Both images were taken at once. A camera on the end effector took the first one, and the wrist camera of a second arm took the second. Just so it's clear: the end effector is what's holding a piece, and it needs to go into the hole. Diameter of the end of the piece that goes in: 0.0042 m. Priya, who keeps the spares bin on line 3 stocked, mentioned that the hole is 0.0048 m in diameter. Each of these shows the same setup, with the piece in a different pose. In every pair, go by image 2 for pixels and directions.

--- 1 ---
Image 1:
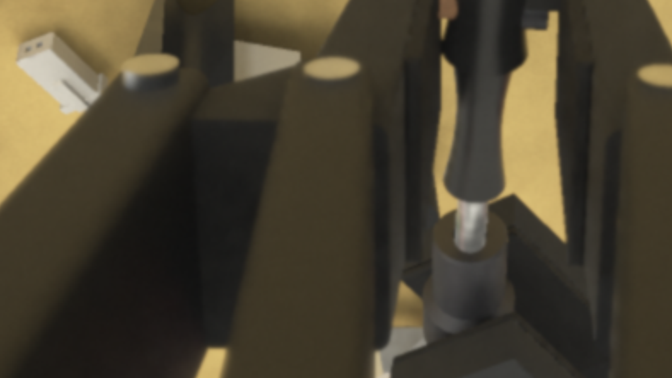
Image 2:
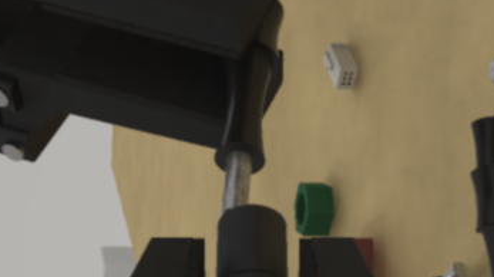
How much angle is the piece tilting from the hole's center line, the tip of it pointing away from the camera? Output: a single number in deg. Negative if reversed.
2

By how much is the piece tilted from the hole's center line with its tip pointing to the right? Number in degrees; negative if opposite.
-4

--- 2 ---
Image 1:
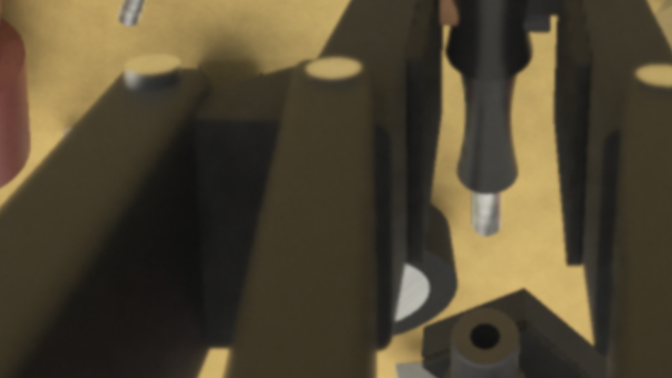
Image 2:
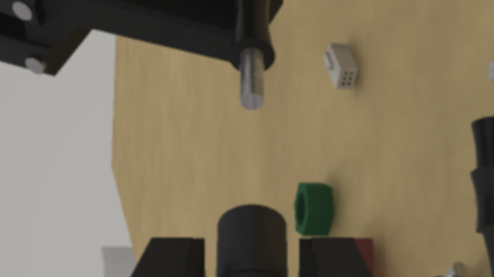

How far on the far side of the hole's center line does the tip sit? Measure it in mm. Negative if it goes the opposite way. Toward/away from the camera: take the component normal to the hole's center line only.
0

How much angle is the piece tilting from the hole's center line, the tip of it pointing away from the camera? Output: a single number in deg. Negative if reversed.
0

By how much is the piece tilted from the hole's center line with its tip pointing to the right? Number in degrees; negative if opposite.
0

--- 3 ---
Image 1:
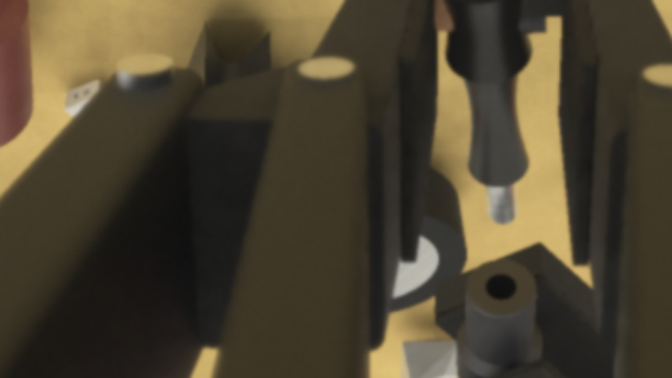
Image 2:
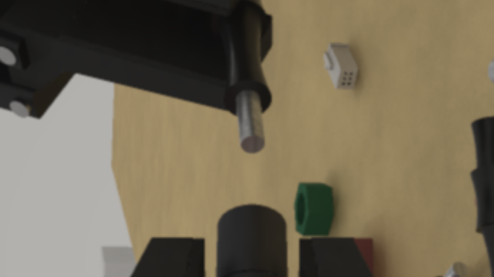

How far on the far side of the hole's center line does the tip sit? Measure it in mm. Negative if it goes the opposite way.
0

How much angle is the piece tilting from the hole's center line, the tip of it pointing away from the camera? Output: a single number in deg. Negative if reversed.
-4

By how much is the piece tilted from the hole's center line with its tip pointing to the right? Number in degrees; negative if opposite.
4
